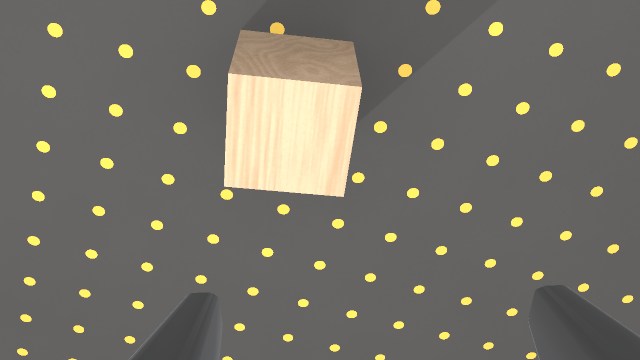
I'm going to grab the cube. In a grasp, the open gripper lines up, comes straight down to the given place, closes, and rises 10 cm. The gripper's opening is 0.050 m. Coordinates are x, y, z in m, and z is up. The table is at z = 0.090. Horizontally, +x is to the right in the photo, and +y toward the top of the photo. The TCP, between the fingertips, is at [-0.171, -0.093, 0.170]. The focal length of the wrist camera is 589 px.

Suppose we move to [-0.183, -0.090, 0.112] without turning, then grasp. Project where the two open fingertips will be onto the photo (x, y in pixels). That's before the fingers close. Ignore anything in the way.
[194, 128] and [402, 124]

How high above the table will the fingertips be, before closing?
0.022 m

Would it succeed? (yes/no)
yes
